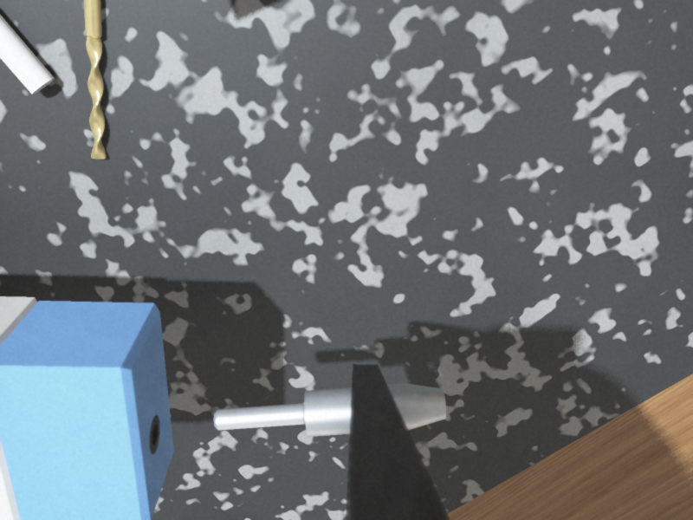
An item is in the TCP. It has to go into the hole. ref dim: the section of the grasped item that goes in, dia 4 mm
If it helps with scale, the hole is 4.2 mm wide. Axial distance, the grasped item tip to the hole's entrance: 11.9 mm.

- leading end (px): (215, 419)
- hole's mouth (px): (154, 434)
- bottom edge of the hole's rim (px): (153, 445)
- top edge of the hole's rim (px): (155, 423)
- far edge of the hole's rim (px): (157, 434)
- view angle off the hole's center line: 76°
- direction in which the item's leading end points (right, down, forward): [-1.00, 0.07, 0.01]
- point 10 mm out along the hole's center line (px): (205, 435)
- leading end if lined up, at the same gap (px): (215, 435)
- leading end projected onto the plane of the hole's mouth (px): (154, 419)
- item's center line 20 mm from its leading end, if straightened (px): (317, 421)
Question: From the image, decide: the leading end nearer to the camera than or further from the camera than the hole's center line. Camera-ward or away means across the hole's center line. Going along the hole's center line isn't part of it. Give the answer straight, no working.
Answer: nearer
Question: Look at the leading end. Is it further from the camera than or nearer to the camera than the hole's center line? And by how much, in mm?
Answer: 2 mm nearer
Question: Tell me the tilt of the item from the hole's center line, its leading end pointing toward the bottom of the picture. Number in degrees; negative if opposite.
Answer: 5
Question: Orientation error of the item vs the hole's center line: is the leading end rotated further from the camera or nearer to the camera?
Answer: further
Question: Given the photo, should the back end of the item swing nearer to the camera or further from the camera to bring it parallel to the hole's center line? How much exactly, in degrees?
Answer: 4° further
